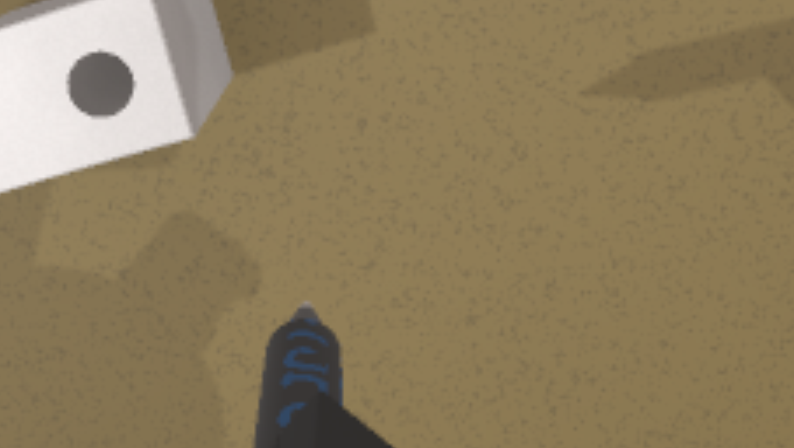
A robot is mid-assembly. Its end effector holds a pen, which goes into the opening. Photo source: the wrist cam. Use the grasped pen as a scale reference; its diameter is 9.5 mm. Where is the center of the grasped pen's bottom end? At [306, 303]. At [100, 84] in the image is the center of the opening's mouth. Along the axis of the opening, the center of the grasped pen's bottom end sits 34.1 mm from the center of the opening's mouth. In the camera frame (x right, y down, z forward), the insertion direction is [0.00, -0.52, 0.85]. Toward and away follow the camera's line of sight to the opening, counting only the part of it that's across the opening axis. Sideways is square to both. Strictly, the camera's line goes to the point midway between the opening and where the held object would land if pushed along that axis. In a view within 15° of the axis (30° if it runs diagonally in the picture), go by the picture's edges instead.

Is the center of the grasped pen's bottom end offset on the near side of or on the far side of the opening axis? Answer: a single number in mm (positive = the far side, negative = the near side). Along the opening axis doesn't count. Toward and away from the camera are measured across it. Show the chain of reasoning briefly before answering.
Leading end at [306, 303], opening at [100, 84]
Gap along the axis ≈ 34.1 mm
Pushed straight in, it lands at [317, 229]
Its miss has a component of 29.8 px to the far side
Scale that way ≈ 5.84 px/mm
Offset = 29.8 / 5.84 = 5.1 mm
Answer: 5.1
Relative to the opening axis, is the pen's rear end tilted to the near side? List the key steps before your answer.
Leading end at [306, 303]
30 mm back along its center line: [301, 385]
If it were straight, that would be at [292, 396]
The difference has a component of 13.5 px to the near side
At about 7.78 px/mm, that's 13.5 / 7.78 = 1.7 mm
Its rear end leans asin(1.7 / 30) = 3° that way, so its leading end points to the far side
Answer: Yes
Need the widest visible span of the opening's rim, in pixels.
67
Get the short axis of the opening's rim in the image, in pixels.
65
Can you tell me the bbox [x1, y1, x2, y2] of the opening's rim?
[67, 51, 133, 117]
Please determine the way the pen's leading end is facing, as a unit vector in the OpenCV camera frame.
[-0.04, -0.49, 0.87]
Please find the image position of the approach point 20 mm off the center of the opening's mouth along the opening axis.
[71, 110]
